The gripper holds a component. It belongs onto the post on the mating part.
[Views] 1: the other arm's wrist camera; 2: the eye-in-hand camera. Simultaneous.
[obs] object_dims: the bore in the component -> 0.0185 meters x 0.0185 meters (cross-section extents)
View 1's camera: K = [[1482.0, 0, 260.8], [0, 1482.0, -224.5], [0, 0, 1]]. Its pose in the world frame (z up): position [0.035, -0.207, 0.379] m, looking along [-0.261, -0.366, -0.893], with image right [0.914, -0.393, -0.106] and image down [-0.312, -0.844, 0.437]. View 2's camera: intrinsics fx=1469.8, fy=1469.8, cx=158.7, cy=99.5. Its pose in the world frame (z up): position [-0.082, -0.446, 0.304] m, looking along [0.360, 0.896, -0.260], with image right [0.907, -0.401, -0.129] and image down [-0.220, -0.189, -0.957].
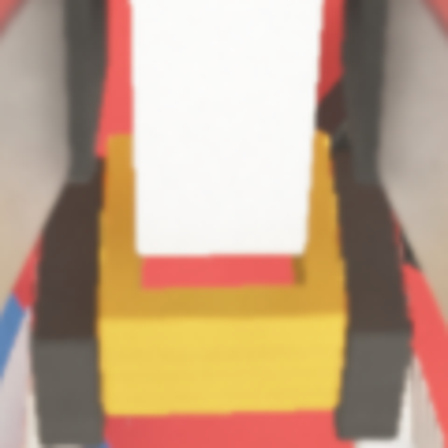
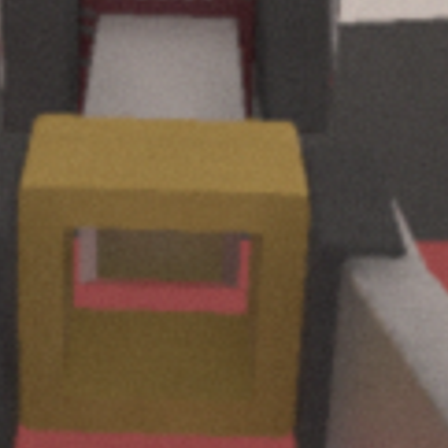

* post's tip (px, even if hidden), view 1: x=218, y=200
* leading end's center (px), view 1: x=220, y=219
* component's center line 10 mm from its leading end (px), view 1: x=219, y=275
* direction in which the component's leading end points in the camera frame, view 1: [0.03, -0.83, -0.55]
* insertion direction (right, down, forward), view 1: [0.03, -0.83, -0.55]
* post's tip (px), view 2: x=160, y=224
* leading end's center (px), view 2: x=161, y=233
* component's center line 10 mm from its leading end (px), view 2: x=160, y=281
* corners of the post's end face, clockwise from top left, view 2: x=97, y=164, x=227, y=168, x=221, y=282, x=96, y=278
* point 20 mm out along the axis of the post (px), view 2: x=157, y=322
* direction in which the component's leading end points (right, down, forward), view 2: [0.01, -0.39, 0.92]
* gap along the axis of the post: 0.0028 m
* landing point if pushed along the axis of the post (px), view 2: x=162, y=221
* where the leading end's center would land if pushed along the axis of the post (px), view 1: x=220, y=202
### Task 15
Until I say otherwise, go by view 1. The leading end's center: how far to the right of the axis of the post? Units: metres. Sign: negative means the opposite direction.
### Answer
0.0002
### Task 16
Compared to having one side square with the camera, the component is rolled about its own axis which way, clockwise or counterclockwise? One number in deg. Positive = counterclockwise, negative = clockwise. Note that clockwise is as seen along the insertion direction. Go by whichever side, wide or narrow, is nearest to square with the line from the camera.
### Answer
-2
